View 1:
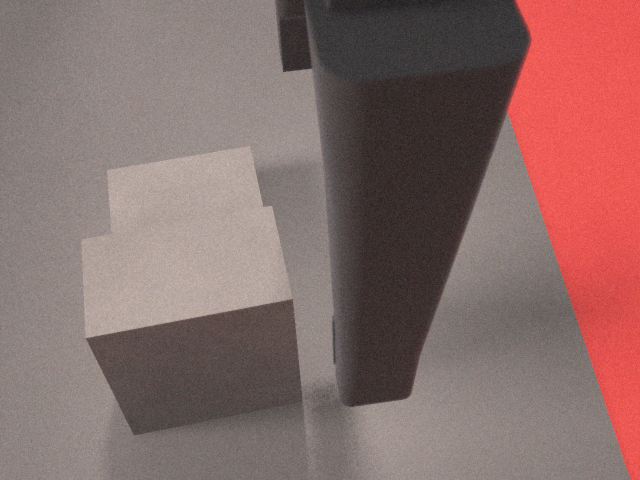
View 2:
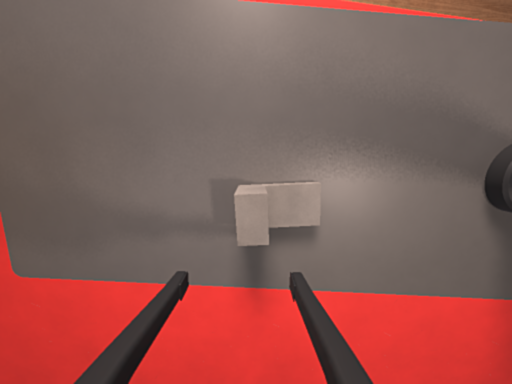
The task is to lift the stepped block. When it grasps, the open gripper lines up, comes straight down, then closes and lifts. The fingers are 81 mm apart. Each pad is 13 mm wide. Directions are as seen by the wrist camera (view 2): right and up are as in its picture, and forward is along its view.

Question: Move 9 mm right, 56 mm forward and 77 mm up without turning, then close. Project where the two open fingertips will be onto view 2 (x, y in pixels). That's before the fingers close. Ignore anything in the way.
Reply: [215, 185] and [289, 186]

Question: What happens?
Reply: It's held firmly, and lifts cleanly.
